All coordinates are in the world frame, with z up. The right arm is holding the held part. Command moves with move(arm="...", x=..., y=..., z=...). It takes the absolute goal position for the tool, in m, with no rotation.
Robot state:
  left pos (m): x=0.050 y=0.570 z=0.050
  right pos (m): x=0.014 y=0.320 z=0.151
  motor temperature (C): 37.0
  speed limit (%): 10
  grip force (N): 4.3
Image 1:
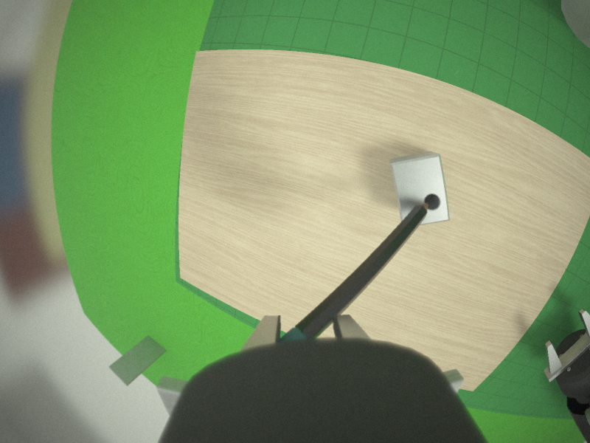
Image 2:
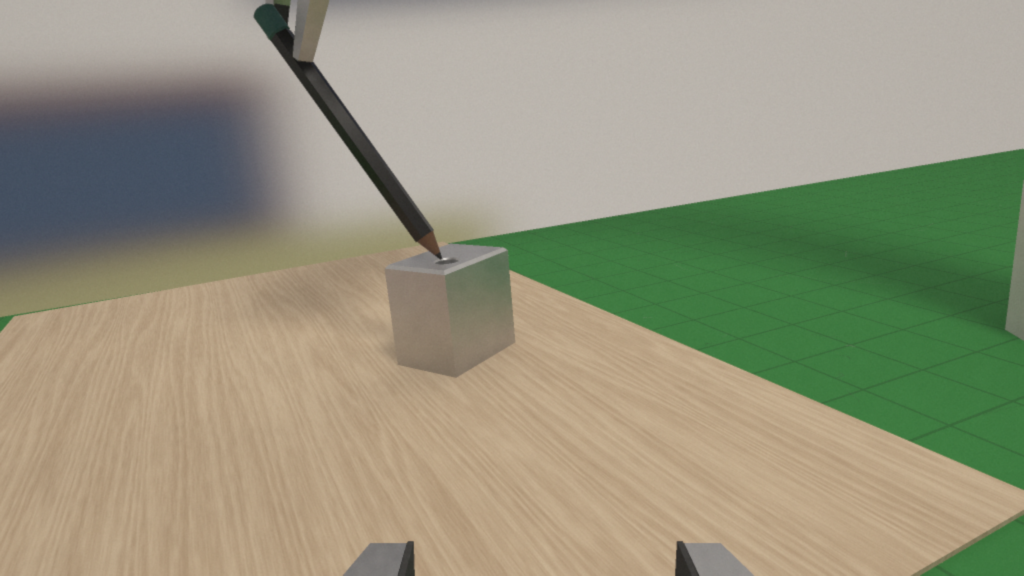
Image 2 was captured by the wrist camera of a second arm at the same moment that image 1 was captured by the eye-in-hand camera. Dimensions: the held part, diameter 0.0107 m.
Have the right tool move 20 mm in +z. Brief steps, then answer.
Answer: Now at x=0.014 y=0.320 z=0.151
Move by x=0.000 y=0.000 z=0.020
x: 0.014 + 0.000 = 0.014
y: 0.320 + 0.000 = 0.320
z: 0.151 + 0.020 = 0.171
Answer: move(arm="right", x=0.014, y=0.320, z=0.171)
